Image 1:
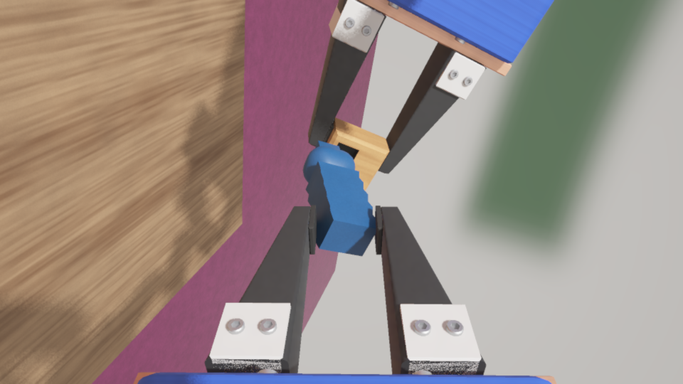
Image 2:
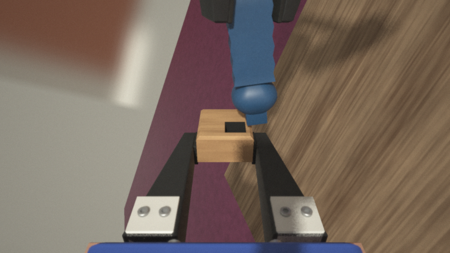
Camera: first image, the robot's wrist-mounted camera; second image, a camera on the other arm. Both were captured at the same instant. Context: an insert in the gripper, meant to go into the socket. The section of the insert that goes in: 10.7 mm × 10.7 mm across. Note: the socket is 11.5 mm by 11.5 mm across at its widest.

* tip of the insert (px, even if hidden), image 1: (324, 152)
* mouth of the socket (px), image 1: (344, 155)
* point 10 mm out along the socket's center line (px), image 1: (345, 165)
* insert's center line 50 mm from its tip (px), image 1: (342, 218)
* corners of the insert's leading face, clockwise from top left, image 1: (318, 140), (338, 145), (330, 163), (311, 158)
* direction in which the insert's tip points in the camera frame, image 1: [-0.18, -0.60, 0.78]
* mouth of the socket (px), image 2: (235, 126)
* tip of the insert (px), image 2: (255, 119)
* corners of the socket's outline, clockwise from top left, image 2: (224, 121), (244, 121), (246, 132), (224, 132)
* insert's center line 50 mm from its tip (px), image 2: (248, 24)
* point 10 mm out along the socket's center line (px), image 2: (235, 110)
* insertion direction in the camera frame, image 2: [0.00, 0.86, 0.51]
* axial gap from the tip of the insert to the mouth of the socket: 4.5 mm
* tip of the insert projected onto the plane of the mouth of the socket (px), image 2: (255, 127)
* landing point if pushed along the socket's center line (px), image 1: (324, 147)

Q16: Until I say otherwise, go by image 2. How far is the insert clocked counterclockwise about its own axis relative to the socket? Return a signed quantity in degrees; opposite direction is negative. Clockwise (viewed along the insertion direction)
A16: 3

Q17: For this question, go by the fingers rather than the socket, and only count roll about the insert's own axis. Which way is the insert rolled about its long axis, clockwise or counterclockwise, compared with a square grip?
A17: clockwise

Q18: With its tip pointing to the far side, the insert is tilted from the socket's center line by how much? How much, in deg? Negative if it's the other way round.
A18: 1

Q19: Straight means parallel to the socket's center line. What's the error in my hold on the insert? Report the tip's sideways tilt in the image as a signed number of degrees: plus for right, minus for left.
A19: 7°

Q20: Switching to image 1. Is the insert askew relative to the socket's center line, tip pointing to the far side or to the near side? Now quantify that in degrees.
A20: near side, 3°

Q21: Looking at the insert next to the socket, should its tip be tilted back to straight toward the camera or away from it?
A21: Its tip should be tilted back away from the camera.

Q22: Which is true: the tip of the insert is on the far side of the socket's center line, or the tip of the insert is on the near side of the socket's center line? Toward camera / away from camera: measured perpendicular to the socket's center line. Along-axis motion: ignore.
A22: near side

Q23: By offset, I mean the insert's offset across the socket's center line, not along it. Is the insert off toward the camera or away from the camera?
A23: toward the camera

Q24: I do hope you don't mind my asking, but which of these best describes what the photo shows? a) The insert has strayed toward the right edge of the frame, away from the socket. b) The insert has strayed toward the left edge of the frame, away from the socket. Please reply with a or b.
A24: b

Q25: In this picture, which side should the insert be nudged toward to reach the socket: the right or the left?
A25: It should be nudged toward the right.
